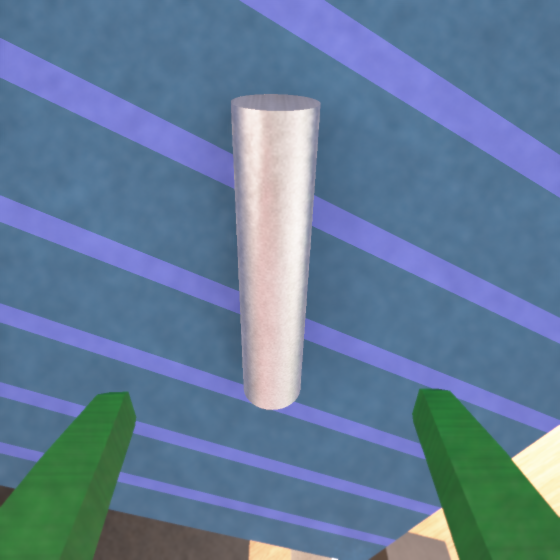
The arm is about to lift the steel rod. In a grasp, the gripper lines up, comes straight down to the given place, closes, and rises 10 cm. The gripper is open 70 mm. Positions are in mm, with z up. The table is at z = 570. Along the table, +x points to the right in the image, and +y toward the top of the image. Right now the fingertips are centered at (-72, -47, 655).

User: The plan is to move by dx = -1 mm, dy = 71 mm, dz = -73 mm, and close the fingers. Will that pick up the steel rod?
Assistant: No.
